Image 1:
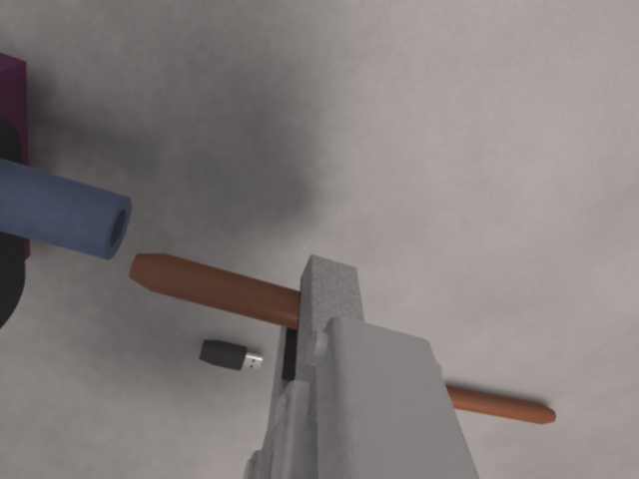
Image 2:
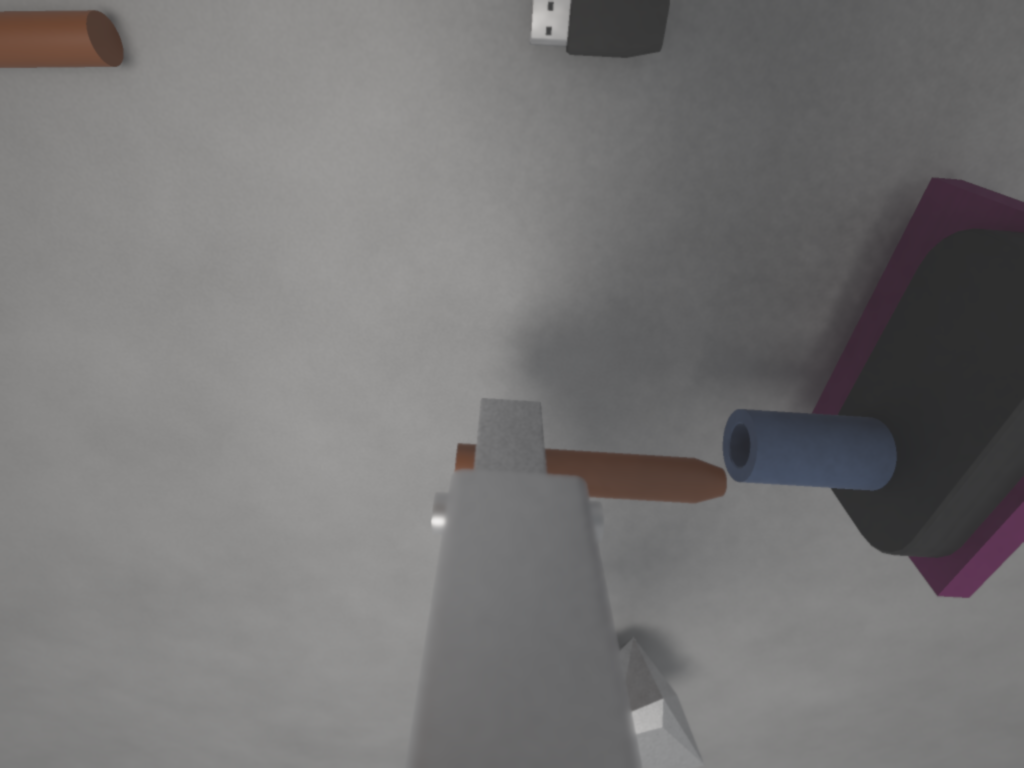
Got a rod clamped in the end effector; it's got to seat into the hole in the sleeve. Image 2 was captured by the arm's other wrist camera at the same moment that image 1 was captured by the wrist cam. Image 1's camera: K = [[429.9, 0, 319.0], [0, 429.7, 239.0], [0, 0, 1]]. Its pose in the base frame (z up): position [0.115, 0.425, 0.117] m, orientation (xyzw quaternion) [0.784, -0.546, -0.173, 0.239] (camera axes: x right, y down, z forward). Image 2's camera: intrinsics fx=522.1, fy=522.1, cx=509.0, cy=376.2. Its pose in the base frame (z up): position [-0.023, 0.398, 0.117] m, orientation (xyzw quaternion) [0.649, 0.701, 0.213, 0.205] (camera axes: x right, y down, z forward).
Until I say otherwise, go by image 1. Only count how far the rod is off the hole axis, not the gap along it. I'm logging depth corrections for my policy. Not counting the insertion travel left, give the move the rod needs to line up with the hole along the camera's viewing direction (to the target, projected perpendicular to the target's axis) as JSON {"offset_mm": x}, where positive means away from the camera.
{"offset_mm": 8.5}
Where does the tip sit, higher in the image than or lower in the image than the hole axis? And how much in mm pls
7.1 mm lower
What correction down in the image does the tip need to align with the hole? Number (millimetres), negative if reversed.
-7.1
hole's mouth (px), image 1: [118, 228]
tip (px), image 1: [134, 265]
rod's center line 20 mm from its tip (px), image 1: [225, 290]
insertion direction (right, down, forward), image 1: [-0.94, -0.29, -0.18]
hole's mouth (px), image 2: [738, 445]
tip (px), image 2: [720, 482]
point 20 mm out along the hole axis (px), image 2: [645, 439]
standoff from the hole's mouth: 7.5 mm
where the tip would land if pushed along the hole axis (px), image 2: [758, 484]
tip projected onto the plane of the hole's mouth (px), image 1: [98, 255]
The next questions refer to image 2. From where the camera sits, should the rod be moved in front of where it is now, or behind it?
behind
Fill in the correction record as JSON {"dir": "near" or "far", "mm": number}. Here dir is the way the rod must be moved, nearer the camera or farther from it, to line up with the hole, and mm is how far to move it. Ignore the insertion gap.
{"dir": "far", "mm": 8.1}
